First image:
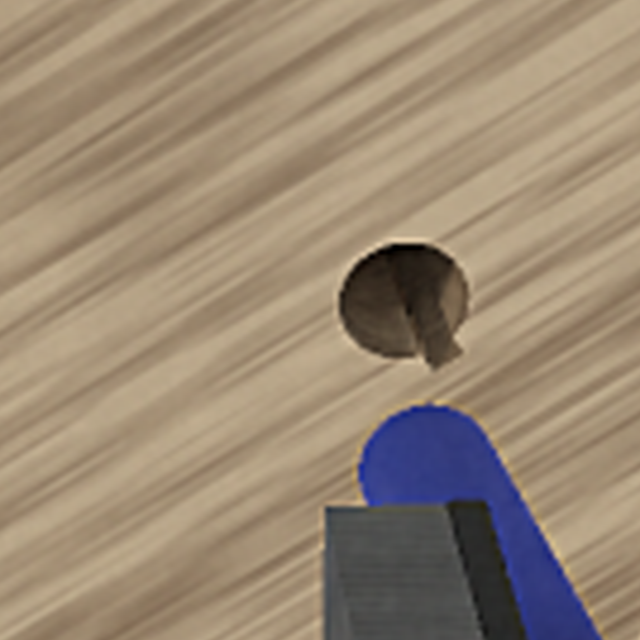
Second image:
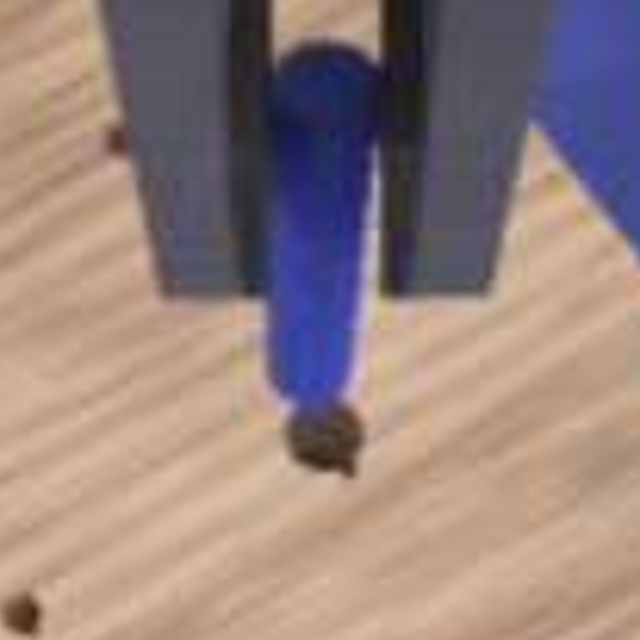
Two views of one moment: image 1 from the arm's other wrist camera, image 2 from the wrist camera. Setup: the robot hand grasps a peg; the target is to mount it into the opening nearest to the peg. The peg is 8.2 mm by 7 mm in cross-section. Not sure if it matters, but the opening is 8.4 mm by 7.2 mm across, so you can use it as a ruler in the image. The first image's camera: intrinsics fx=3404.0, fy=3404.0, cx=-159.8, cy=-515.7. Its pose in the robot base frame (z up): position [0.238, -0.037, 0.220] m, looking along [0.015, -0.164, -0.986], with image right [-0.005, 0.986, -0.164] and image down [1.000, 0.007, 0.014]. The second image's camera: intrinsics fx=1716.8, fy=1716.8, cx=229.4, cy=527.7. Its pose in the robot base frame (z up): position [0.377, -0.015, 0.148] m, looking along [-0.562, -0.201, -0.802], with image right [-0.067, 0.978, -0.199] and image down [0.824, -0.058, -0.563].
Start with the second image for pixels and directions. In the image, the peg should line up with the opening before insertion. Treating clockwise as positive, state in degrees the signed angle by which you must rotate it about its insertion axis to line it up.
-33°

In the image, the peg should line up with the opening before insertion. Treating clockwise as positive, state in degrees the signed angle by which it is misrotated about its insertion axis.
+33°

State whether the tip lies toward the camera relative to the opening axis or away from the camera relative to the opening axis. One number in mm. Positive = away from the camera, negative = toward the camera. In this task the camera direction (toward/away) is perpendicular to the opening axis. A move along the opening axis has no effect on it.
-0.6

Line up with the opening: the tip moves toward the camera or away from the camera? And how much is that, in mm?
Away, 0.6 mm

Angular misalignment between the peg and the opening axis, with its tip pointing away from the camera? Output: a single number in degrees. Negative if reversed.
-10

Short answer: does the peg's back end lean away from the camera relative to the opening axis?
Yes
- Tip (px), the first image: (426, 469)
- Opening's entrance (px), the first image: (403, 300)
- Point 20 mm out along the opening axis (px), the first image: (480, 513)
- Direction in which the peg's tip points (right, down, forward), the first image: [-0.04, -0.13, 0.99]
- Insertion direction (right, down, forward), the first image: [-0.03, -0.30, 0.95]
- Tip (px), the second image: (308, 368)
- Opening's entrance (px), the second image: (324, 433)
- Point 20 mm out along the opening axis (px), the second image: (332, 337)
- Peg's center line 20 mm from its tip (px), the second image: (319, 206)
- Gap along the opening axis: 15.3 mm
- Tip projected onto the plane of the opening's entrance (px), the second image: (304, 438)
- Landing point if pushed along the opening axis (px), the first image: (372, 309)

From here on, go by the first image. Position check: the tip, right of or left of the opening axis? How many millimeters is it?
Left, 1.8 mm

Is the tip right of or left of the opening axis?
Left

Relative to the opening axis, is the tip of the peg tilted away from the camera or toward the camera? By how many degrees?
Away, 9°

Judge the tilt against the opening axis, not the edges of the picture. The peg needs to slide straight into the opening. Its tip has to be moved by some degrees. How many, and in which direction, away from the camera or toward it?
9 degrees, toward the camera.
